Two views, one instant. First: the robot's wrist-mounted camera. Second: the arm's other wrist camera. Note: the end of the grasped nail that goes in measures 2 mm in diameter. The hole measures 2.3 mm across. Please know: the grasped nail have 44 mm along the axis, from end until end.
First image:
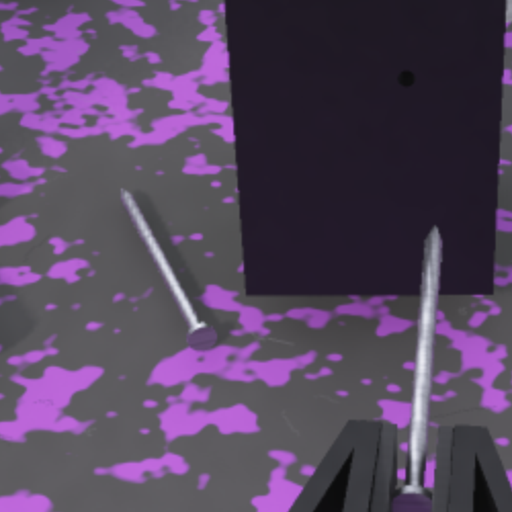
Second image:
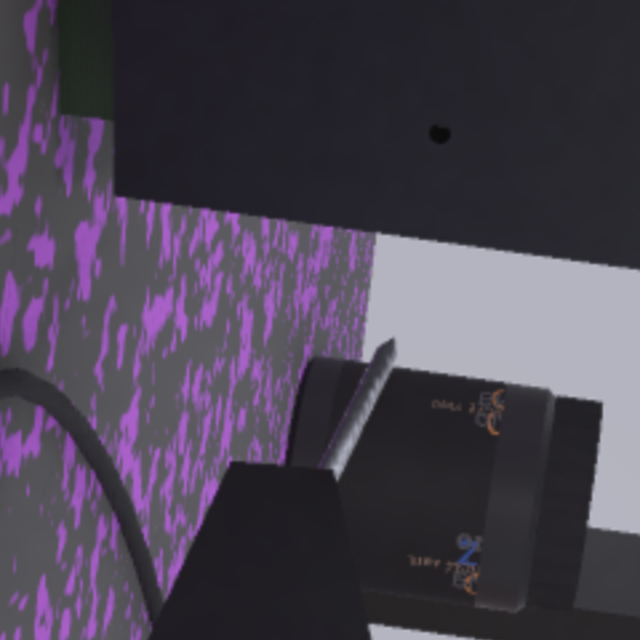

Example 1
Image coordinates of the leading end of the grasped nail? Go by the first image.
(434, 226)
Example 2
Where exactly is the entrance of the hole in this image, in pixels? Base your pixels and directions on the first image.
(406, 78)
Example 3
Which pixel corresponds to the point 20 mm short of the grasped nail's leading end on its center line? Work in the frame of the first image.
(425, 342)
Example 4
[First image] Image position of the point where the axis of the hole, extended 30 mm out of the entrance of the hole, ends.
(415, 201)
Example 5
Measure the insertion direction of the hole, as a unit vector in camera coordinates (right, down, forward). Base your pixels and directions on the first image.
[-0.09, -0.68, 0.73]
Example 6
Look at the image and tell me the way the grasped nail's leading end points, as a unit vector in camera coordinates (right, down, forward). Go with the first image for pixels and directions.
[0.01, -0.75, 0.67]
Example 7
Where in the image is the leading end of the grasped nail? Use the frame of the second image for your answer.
(393, 338)
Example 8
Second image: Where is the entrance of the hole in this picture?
(439, 133)
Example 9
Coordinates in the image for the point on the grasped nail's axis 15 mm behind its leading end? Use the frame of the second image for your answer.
(355, 417)
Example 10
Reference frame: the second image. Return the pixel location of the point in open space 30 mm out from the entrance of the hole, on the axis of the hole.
(402, 287)
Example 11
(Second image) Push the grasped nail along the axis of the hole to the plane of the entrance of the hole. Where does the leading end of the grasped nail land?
(438, 151)
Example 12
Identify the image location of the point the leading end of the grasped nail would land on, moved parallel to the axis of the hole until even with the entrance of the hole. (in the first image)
(422, 78)
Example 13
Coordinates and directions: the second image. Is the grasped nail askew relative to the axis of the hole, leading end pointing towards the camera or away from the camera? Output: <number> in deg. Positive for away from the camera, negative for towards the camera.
5
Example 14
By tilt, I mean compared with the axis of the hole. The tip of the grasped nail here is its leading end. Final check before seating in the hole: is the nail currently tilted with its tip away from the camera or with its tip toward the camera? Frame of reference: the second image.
It is tilted with its tip 5° away from the camera.
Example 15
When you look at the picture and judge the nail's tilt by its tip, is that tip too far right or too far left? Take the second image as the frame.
The tip is too far right.
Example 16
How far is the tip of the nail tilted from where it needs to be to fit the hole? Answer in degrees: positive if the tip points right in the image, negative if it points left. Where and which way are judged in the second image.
+6°
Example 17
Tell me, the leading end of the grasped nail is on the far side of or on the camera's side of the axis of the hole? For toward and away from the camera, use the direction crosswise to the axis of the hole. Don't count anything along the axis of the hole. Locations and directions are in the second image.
Far side
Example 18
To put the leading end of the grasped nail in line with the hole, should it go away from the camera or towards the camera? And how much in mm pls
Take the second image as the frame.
2.0 mm towards
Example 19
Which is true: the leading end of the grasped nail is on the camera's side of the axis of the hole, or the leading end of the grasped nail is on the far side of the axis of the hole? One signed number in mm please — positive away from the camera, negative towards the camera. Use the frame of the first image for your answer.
0.1
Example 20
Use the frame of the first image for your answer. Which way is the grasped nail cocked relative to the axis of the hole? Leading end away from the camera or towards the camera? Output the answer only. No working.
Towards
